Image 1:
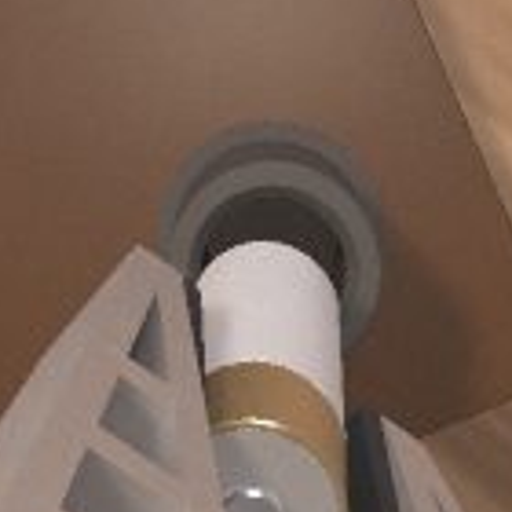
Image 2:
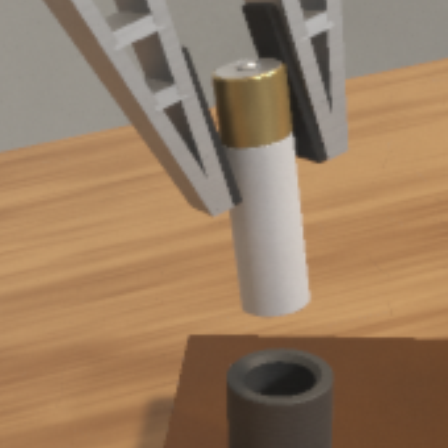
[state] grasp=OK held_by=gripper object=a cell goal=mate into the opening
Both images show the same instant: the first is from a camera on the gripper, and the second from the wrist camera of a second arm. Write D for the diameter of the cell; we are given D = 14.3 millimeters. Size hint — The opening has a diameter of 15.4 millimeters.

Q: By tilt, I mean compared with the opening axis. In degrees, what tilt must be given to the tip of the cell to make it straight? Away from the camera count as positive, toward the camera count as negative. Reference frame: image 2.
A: +5°
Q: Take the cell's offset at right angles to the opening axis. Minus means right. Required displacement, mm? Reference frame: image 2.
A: -0.9 mm
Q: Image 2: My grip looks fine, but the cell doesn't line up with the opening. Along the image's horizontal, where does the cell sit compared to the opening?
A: To the left of it.
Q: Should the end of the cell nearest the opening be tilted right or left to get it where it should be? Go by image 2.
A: left
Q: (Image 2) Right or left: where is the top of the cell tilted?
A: left
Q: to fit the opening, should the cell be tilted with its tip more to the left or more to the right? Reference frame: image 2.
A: left
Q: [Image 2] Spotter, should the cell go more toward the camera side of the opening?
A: Yes
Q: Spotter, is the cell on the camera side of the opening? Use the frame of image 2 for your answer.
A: No
